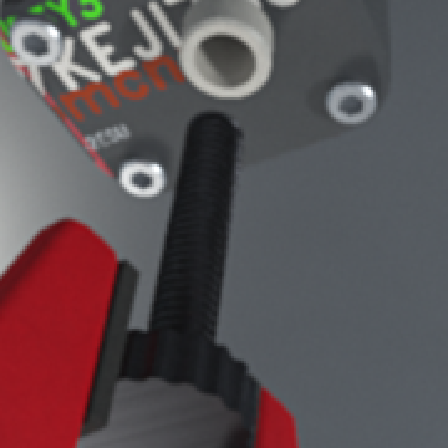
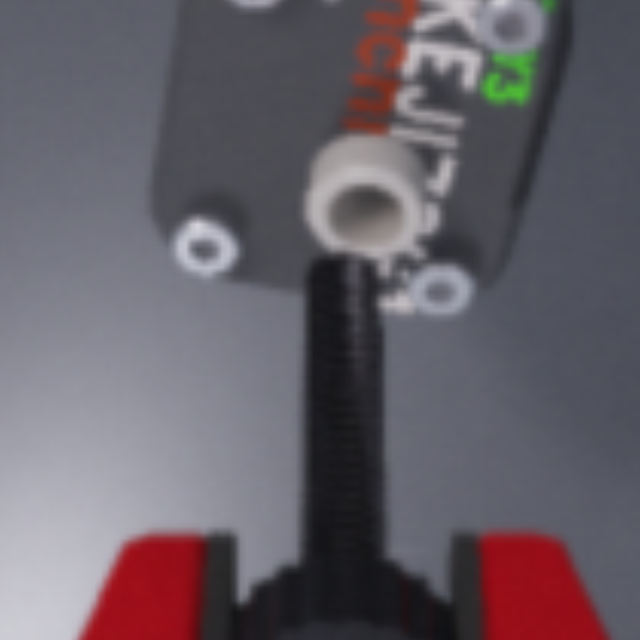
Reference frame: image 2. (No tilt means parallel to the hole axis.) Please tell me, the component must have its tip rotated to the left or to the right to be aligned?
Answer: To the right.
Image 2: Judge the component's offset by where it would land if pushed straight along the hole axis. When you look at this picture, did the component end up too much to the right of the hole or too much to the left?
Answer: left
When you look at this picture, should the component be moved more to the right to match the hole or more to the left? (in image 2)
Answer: right
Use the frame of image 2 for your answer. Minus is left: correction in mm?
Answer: 1.3 mm
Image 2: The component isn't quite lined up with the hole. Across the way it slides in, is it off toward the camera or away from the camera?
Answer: toward
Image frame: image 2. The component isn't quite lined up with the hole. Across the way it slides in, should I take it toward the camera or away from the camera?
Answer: away
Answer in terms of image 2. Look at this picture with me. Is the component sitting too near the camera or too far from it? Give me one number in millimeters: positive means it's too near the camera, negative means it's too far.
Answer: +1.4 mm
